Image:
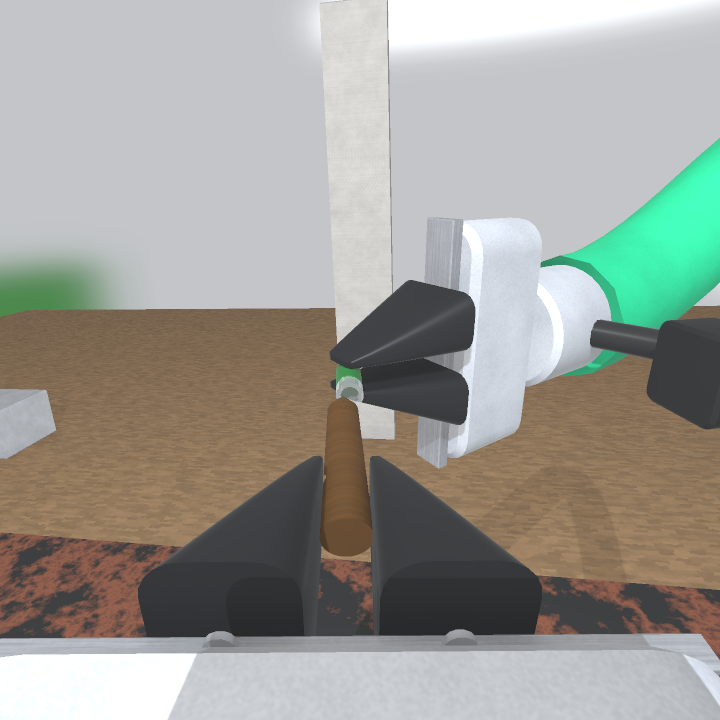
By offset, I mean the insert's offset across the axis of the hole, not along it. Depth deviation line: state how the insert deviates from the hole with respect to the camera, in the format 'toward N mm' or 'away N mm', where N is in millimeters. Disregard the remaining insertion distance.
away 2.1 mm
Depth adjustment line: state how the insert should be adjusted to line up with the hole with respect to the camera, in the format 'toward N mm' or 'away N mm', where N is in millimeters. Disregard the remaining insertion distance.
toward 2.1 mm
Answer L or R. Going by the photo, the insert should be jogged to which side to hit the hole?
R
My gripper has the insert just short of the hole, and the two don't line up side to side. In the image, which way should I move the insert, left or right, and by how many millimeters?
Right, 2.7 mm
